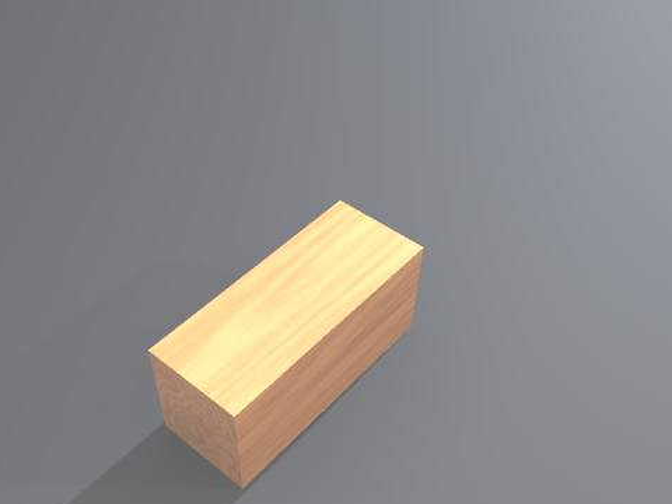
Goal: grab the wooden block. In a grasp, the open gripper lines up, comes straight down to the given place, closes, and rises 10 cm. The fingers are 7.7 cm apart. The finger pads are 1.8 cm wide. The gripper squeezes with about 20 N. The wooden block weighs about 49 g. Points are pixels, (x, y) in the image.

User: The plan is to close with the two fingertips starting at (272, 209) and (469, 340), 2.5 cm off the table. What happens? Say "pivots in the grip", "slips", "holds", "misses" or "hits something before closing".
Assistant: holds
